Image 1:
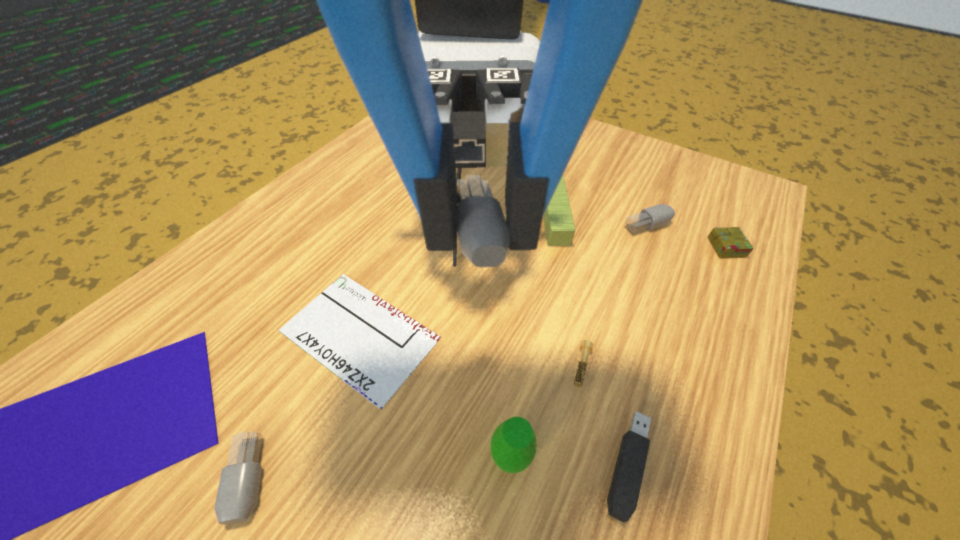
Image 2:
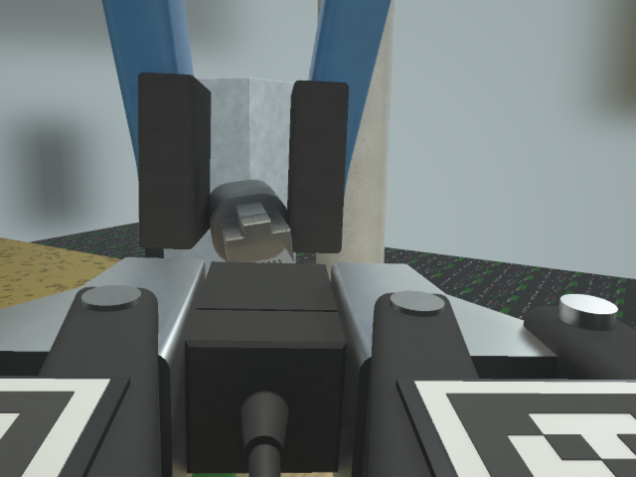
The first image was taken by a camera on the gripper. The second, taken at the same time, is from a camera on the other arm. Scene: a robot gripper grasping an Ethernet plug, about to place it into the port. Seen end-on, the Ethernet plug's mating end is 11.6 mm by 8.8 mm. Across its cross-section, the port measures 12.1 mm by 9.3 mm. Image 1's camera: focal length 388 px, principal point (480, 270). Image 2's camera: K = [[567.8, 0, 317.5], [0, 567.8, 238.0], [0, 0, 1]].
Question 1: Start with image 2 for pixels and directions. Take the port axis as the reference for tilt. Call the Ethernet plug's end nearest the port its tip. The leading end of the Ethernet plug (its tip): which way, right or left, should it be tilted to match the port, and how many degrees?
Left, 9°

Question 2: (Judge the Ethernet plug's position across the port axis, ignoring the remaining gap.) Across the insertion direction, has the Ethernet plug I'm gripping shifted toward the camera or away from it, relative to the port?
It has shifted toward the camera.

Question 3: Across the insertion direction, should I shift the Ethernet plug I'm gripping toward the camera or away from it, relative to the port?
I should shift it away from the camera.

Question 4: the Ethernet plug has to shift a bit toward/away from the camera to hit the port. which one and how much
away, 0.7 mm

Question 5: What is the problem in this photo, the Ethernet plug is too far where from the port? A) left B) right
A

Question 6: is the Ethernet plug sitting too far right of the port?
no

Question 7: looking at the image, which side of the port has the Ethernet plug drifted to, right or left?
left
